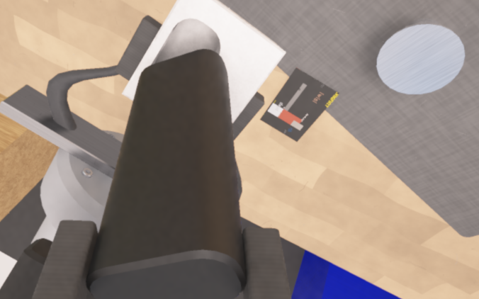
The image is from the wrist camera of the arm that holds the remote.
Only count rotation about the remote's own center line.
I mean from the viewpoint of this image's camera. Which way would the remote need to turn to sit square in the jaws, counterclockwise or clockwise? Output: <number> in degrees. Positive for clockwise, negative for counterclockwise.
+21.2
